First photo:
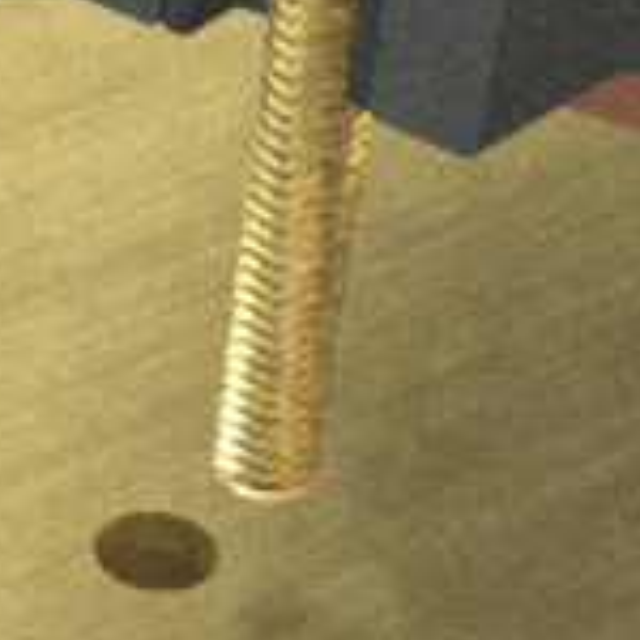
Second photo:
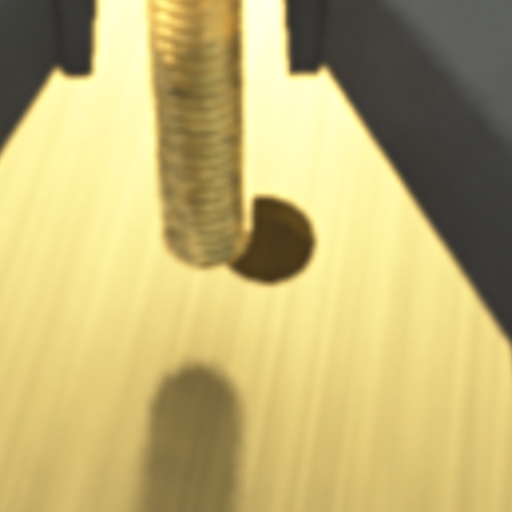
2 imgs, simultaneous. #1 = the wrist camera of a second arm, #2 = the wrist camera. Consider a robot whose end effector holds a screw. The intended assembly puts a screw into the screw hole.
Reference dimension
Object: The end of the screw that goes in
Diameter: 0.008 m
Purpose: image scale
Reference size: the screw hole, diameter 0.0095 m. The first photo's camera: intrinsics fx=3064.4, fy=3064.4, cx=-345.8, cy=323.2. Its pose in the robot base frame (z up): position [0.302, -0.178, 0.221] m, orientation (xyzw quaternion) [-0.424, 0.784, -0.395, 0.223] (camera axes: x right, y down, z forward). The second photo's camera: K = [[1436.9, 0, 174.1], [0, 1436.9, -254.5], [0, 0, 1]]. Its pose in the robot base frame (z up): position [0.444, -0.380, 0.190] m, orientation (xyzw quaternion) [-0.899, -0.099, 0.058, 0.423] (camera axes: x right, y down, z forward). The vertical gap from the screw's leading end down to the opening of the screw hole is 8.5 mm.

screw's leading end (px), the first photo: (264, 470)
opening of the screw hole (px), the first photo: (156, 551)
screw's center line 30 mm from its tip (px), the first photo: (310, 136)
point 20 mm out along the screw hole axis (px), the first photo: (178, 340)
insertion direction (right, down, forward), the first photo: [0.01, 0.81, 0.59]
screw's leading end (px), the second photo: (204, 231)
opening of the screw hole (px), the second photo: (266, 238)
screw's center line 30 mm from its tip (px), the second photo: (196, 2)
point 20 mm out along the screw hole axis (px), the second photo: (271, 108)
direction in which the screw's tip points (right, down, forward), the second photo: [0.03, 0.78, 0.62]
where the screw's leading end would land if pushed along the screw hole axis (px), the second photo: (205, 283)
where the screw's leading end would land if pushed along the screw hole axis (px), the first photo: (253, 557)
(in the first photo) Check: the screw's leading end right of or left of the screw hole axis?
right
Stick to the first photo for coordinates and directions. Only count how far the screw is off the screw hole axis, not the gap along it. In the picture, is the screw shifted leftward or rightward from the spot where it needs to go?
It's shifted rightward.
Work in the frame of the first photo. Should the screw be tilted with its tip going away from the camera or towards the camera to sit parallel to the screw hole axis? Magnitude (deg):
towards, 1°
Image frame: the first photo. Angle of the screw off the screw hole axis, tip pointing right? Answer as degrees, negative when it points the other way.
0
